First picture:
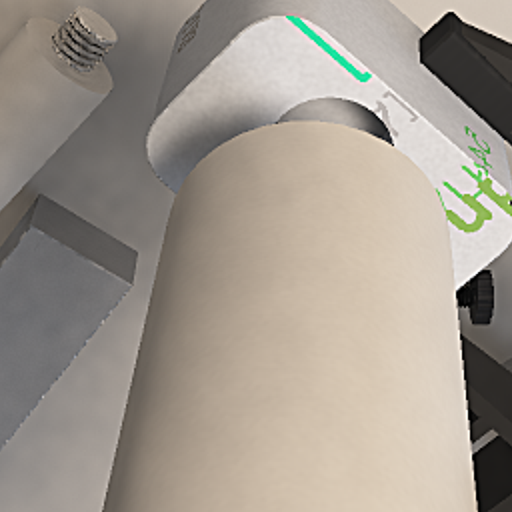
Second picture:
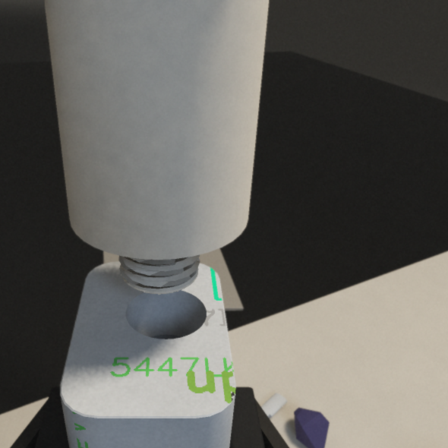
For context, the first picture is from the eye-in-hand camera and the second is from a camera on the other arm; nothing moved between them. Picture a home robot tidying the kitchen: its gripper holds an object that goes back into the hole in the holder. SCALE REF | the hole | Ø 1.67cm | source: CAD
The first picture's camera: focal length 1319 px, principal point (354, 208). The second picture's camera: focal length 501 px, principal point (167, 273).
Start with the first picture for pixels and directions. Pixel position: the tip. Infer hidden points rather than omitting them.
(312, 188)
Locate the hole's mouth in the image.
(330, 155)
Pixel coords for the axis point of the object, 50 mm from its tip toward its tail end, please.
(295, 465)
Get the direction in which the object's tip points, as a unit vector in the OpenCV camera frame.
[0.00, -0.52, 0.86]
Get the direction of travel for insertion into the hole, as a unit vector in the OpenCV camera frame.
[0.00, -0.52, 0.86]
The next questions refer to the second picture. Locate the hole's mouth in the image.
(166, 312)
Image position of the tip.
(159, 272)
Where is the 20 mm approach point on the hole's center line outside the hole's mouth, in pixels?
(166, 226)
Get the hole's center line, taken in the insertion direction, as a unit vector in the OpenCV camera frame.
[0.00, 0.83, 0.56]
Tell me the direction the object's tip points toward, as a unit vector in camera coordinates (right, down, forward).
[0.00, 0.83, 0.56]
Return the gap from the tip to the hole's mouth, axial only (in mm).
9 mm
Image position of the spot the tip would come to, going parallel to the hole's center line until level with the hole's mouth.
(160, 307)
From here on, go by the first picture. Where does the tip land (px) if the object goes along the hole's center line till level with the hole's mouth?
(314, 154)
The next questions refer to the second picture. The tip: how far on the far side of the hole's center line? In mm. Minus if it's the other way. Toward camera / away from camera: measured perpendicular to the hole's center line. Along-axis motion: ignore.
+2
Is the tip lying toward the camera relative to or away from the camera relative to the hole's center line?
Away
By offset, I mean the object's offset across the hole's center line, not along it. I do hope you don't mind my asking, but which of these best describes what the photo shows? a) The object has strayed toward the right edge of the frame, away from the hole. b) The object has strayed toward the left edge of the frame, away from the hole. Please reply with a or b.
b
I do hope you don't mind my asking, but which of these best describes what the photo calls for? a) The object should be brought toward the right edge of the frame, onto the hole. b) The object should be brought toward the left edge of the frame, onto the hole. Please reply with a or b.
a
